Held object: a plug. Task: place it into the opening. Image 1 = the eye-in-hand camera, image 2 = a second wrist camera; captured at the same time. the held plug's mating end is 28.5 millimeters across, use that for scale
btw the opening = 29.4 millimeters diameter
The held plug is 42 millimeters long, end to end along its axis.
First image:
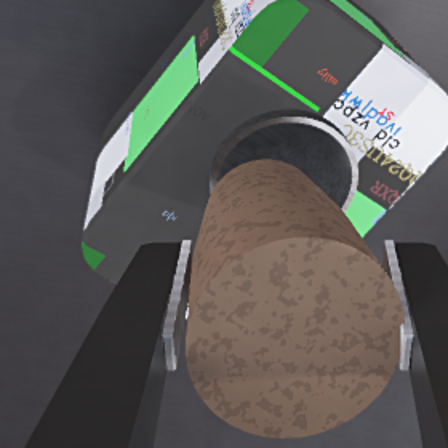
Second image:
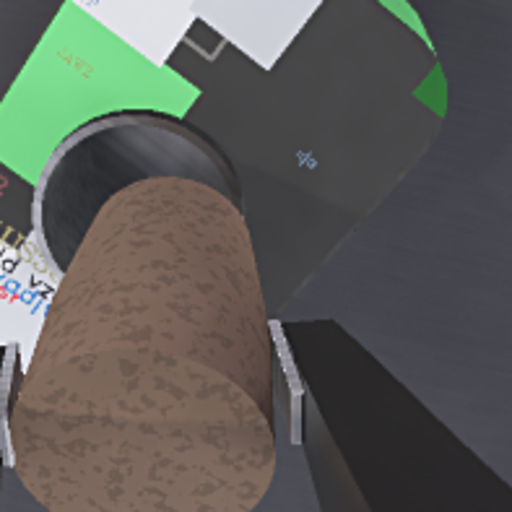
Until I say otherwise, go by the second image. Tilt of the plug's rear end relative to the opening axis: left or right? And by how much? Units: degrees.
5 degrees right
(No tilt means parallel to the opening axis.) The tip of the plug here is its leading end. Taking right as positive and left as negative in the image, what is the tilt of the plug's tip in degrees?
-5°
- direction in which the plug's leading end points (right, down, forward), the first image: [-0.15, -0.19, 0.97]
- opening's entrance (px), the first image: [285, 183]
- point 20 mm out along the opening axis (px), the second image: [116, 275]
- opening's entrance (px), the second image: [136, 222]
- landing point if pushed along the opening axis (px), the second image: [177, 222]
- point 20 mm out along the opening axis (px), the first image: [303, 242]
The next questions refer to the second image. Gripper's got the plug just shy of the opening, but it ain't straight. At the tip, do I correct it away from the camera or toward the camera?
Away
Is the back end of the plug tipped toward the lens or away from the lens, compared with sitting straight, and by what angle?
Away from the lens, 10°
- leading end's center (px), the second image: [169, 248]
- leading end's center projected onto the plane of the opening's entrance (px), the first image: [257, 185]
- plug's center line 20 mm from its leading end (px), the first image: [276, 263]
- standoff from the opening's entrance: 10.4 mm
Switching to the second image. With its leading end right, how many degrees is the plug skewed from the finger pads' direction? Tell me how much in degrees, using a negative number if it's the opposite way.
8
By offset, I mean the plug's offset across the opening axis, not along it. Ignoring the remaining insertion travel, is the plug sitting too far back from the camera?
No.
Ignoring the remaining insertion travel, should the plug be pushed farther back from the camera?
Yes.
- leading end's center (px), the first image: [263, 214]
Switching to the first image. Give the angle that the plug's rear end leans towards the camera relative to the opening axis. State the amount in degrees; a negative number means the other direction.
11
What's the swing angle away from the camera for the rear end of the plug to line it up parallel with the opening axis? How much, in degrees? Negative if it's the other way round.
11
